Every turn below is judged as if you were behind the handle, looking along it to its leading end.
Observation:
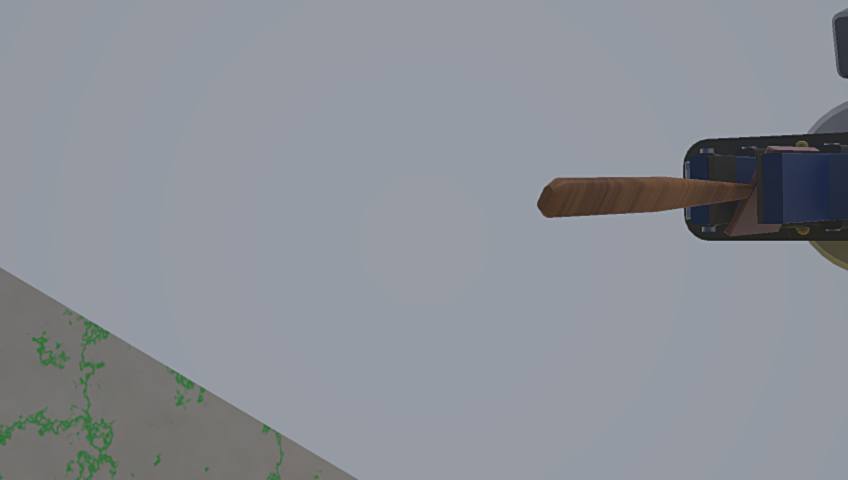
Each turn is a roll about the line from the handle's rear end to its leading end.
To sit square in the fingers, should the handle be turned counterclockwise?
no
